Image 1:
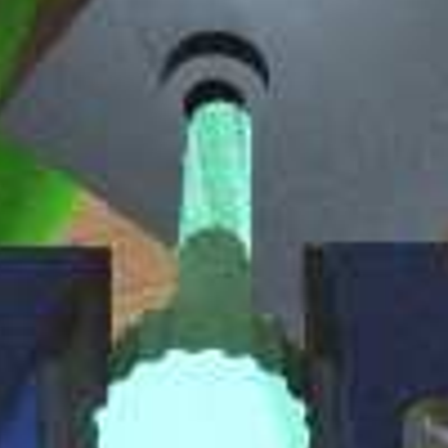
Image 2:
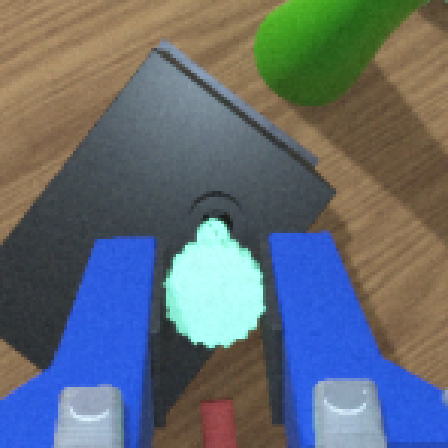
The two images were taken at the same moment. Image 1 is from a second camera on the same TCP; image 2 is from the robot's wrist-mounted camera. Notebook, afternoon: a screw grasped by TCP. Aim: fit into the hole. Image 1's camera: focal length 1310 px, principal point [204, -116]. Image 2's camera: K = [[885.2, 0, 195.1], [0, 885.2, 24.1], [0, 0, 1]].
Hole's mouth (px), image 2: [216, 224]

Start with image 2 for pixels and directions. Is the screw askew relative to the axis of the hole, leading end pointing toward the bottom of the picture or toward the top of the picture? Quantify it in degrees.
0°
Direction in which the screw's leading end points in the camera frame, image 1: [0.04, -0.30, 0.95]
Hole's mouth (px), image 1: [214, 106]

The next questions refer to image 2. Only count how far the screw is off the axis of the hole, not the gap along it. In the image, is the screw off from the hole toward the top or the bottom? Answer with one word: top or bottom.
bottom
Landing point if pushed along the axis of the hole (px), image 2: [212, 229]
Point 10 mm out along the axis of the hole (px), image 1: [210, 155]
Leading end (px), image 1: [220, 127]
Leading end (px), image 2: [212, 235]
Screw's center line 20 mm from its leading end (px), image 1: [214, 242]
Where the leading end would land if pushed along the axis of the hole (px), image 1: [221, 98]
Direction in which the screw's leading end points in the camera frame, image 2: [0.01, 0.04, 1.00]
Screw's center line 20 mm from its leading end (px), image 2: [213, 258]
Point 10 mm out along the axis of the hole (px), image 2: [217, 234]

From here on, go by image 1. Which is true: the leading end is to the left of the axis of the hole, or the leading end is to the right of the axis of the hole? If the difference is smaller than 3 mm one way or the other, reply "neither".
neither
